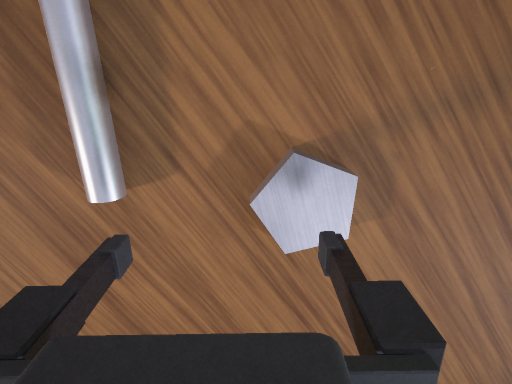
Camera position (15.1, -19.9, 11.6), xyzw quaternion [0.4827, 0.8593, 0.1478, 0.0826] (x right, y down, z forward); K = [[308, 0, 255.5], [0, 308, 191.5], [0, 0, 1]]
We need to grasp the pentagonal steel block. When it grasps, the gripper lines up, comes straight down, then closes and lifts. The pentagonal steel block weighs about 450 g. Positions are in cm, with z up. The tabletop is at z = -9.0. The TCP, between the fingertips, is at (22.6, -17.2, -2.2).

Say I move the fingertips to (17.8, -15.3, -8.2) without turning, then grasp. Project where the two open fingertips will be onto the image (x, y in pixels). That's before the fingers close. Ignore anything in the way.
(222, 160) and (367, 158)

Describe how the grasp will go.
It slips out as the fingers close.

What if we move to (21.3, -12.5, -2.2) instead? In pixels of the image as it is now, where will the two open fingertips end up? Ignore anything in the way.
(224, 270) and (406, 267)

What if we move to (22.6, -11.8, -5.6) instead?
(228, 259) and (376, 257)

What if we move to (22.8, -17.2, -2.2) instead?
(130, 250) and (316, 247)

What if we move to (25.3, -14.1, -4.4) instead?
(174, 284) and (328, 282)

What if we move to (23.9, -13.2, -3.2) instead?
(193, 287) and (359, 285)

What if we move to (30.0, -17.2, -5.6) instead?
(106, 304) and (246, 302)

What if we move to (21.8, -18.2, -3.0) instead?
(126, 220) and (308, 217)

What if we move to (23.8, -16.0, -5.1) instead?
(159, 246) and (314, 244)
